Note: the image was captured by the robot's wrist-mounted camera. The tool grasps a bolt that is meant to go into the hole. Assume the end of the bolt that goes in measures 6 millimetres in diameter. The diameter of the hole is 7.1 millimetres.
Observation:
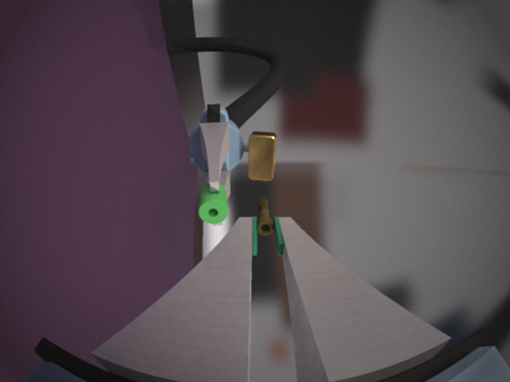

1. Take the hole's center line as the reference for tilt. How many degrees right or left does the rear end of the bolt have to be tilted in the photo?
8.2° right.

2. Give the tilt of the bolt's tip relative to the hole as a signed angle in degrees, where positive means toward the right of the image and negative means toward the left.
+8.2°

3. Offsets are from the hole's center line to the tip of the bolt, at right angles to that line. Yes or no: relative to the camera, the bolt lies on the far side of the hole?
No

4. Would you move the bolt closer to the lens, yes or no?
No

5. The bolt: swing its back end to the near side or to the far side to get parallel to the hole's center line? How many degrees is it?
Far side, 12.0 degrees

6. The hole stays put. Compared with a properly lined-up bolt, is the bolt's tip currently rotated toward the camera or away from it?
The tip is rotated 12.0° away from the camera.
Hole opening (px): (213, 212)
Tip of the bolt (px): (262, 200)
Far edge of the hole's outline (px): (214, 216)
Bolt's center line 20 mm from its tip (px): (264, 213)
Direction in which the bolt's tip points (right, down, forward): [0.00, -0.33, 0.94]
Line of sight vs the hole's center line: 35.7 degrees
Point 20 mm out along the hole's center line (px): (213, 231)
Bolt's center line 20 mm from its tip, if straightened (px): (269, 218)
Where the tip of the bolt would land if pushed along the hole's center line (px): (261, 197)
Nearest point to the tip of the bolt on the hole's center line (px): (213, 216)
